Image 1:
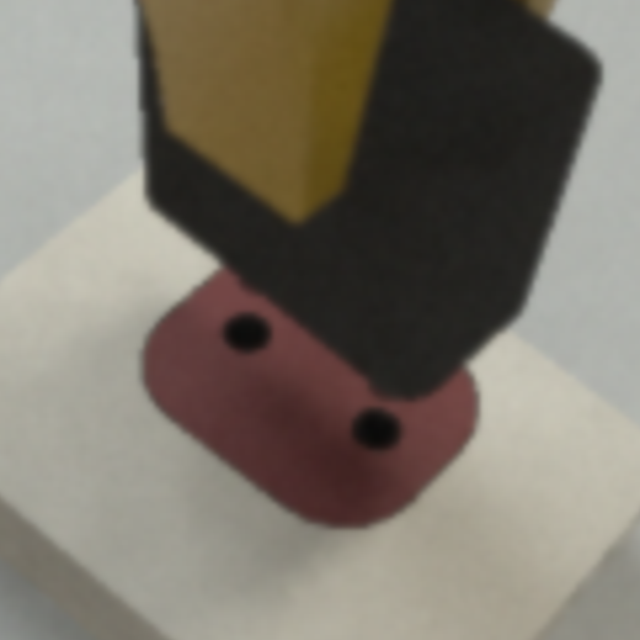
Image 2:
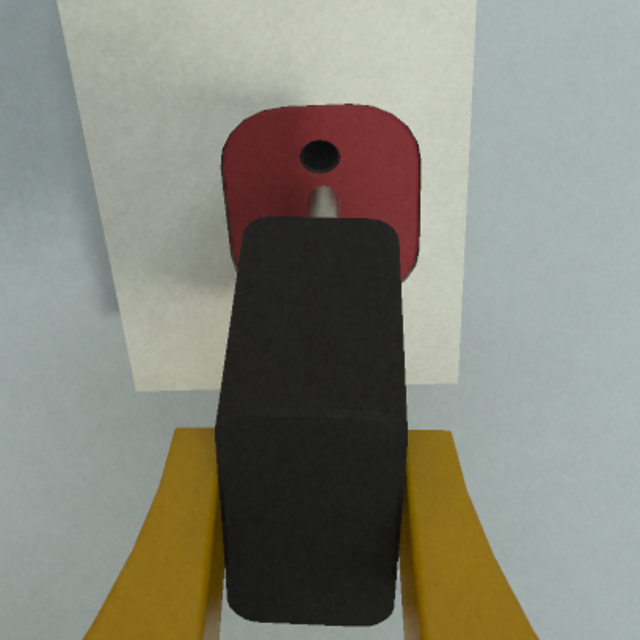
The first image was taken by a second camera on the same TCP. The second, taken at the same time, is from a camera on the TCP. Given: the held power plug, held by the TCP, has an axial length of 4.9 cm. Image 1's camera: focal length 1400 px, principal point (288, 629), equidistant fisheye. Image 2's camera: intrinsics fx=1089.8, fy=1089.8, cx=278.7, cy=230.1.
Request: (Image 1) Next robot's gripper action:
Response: Turn the held power plug 2.8° counterclockwise, as seen from its tail end. Then guide it straight in.
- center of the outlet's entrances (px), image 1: (311, 379)
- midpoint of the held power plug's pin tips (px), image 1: (321, 333)
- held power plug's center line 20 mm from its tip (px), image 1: (336, 218)
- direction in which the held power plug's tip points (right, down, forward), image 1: [-0.05, 0.36, 0.93]
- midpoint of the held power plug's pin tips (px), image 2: (323, 250)
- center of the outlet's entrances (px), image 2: (322, 209)
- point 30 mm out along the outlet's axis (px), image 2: (323, 347)
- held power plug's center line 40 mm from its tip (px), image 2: (313, 468)
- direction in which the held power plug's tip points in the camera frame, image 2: [0.06, -0.61, 0.79]
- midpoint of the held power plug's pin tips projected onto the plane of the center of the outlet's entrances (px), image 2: (322, 211)
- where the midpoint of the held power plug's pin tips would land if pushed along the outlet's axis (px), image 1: (313, 381)
